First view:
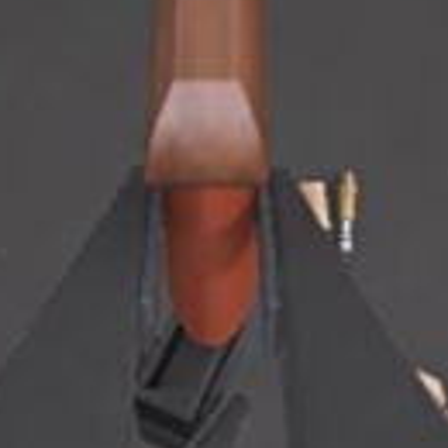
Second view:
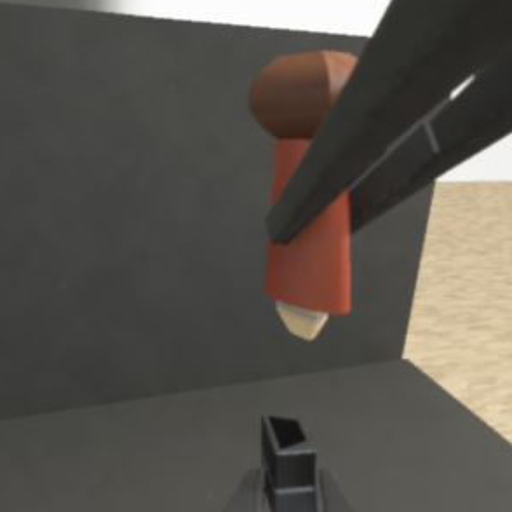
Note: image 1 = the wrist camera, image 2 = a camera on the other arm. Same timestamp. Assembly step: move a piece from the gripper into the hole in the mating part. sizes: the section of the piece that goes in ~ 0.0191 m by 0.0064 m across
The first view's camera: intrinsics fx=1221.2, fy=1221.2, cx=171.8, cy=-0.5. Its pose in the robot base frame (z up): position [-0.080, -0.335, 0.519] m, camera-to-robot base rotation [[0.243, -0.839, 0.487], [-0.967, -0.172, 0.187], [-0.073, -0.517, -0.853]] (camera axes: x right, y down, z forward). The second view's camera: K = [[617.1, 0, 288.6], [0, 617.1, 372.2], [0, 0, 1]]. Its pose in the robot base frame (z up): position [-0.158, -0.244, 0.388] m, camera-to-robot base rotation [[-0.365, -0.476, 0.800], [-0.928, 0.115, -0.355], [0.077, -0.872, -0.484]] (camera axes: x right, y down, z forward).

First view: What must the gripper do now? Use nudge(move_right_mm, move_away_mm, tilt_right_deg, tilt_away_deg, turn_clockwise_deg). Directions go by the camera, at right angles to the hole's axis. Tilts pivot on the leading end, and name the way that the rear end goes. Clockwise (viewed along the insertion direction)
nudge(-4.6, 0.4, 0, 0, 24)
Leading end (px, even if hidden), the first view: (212, 278)
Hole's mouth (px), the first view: (189, 346)
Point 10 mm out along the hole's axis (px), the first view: (188, 323)
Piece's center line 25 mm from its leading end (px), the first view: (211, 204)
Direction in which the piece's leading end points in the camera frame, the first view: [0.04, 0.64, 0.77]
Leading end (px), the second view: (304, 335)
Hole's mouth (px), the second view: (287, 431)
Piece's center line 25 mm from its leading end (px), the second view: (306, 245)
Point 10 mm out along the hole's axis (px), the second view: (288, 399)
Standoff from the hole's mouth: 29 mm
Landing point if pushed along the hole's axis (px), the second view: (301, 427)
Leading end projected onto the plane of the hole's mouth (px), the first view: (214, 347)

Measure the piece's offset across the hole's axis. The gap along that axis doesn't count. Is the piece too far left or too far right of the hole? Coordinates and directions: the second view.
right
